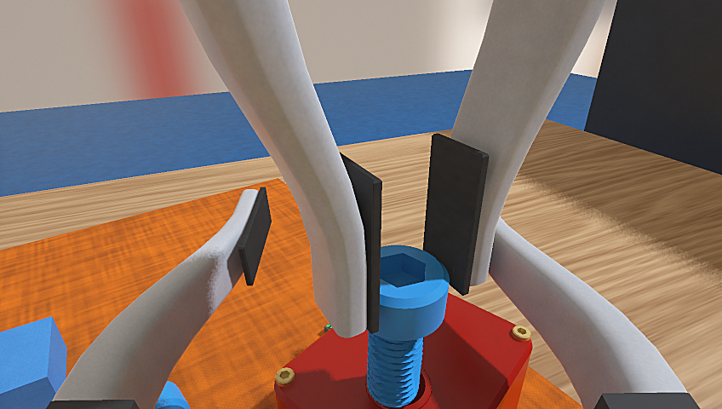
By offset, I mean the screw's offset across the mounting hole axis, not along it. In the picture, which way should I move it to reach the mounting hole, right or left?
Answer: right

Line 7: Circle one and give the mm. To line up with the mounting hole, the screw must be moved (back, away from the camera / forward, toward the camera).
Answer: Back, away from the camera, 3.3 mm

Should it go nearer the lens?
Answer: No

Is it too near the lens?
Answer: Yes
